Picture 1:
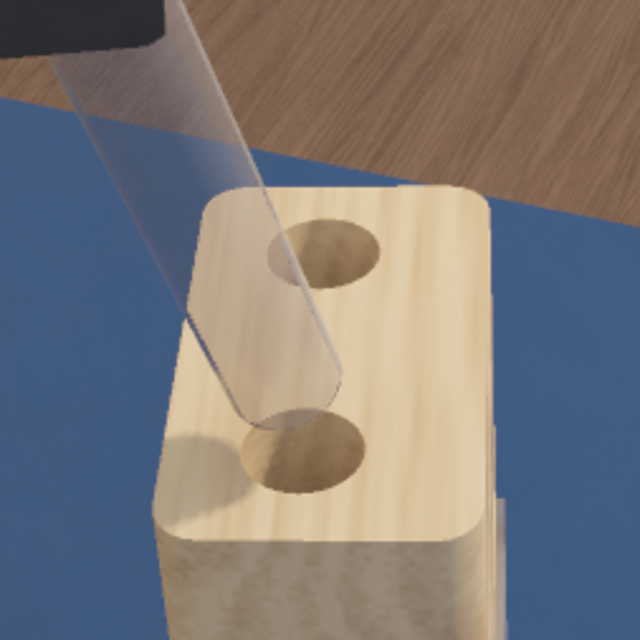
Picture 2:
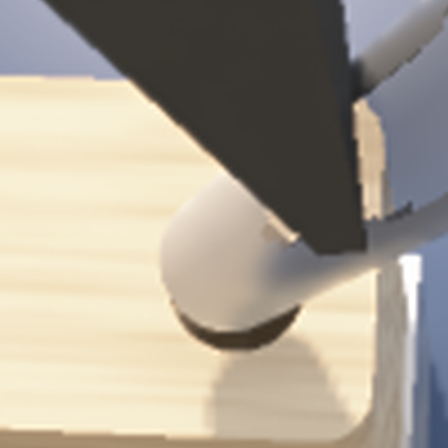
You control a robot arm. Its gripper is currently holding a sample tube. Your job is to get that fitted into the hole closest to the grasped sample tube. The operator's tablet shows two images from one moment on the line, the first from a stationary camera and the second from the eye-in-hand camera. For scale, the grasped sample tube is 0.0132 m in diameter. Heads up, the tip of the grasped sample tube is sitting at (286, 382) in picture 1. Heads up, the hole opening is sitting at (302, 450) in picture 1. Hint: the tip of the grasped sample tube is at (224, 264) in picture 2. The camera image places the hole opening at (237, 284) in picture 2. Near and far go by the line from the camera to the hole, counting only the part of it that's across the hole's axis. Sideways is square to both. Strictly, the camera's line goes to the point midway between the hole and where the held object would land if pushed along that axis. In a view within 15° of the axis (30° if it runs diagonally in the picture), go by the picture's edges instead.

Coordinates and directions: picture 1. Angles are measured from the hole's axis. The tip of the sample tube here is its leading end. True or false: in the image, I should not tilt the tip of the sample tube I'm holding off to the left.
False

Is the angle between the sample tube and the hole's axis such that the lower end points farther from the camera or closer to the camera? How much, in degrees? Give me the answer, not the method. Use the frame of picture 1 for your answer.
18° farther

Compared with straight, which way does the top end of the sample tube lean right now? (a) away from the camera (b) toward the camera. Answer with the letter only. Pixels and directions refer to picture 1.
b
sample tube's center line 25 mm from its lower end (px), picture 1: (227, 261)
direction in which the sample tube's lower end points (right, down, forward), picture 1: [0.24, 0.56, 0.80]
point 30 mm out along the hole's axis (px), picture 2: (194, 180)
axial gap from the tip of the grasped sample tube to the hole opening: 0.0102 m
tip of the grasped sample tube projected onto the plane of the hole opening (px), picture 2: (237, 295)
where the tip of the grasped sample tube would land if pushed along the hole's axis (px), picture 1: (292, 450)
